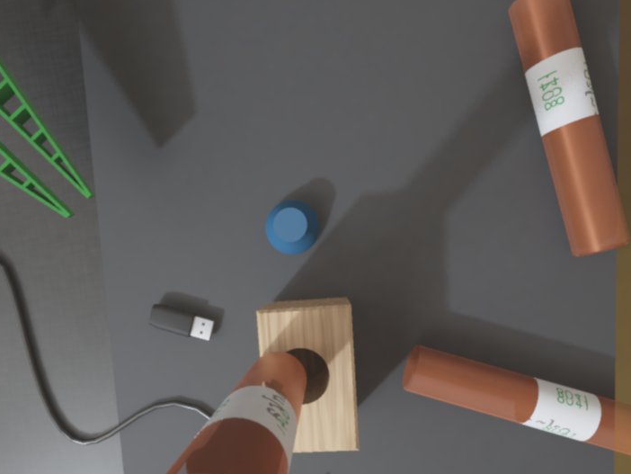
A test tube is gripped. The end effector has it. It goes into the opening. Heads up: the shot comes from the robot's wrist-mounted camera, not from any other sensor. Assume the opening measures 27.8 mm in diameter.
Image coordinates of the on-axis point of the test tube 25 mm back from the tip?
[271, 392]
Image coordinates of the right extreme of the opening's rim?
[329, 376]
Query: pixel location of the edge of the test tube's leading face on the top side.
[278, 353]
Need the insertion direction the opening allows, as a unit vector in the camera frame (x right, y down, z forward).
[0.07, -0.11, 0.99]
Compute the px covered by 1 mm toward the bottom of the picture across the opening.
2.0
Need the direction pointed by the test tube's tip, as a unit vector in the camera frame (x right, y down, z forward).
[0.07, -0.11, 0.99]
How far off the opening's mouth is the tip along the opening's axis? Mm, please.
Can't tell exactly from nearly end-on: about 0 to 7 mm. A side view would help.
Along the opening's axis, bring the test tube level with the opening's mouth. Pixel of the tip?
[278, 377]
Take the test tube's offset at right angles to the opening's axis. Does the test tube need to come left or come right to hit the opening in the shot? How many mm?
Right, 10.5 mm
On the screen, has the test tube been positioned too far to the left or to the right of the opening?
It has been positioned too far to the left.
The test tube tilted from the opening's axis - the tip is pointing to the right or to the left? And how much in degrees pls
0°
